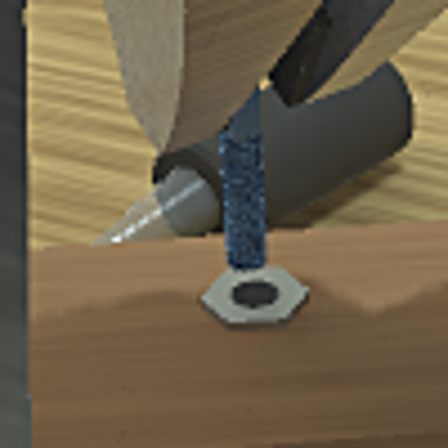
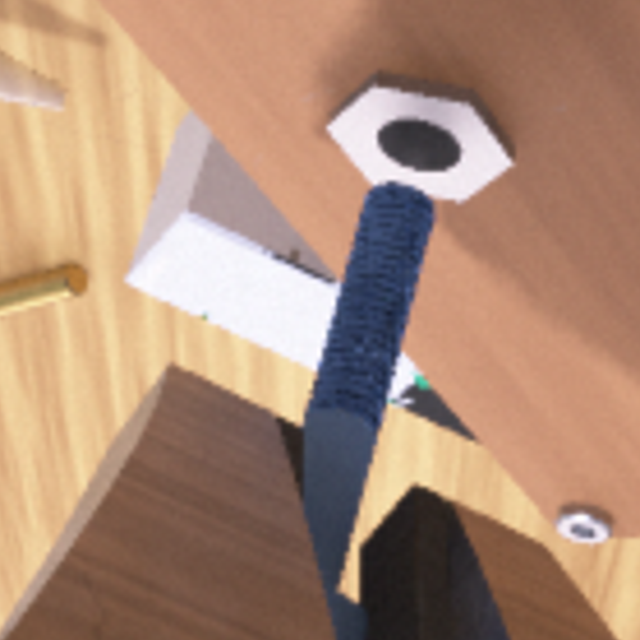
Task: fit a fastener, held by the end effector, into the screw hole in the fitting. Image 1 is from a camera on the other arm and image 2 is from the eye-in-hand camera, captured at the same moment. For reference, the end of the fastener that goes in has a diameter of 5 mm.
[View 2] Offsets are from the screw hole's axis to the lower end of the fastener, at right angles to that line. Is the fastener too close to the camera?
No.
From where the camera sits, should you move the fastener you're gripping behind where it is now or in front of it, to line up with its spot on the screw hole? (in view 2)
In front
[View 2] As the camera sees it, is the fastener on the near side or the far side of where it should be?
the far side
